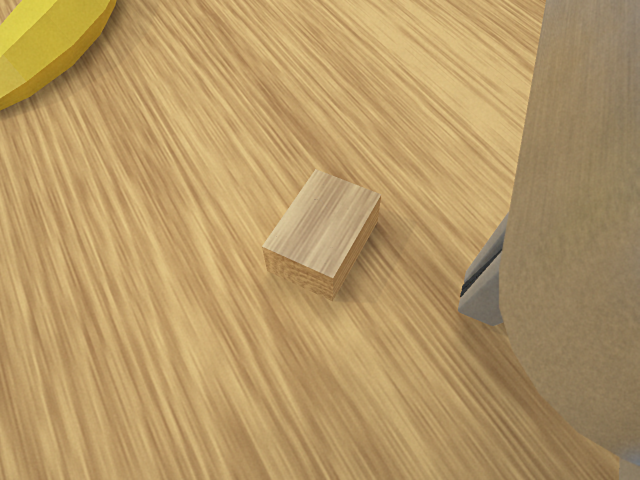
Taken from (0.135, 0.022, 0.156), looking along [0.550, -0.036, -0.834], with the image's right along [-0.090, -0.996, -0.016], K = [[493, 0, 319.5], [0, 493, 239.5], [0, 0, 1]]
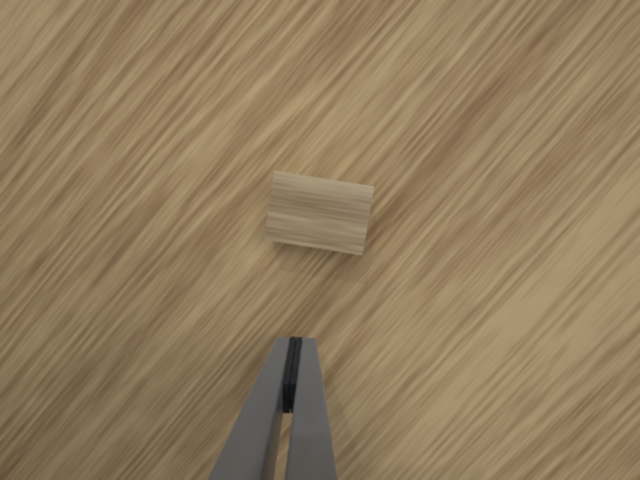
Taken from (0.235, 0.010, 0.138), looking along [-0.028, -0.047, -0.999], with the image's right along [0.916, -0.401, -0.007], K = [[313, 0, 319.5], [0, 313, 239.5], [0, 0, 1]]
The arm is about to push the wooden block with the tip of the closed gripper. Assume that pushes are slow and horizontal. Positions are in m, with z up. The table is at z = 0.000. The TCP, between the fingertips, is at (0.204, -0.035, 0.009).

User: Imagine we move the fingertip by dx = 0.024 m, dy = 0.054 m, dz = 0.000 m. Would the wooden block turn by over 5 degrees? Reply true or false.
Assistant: true
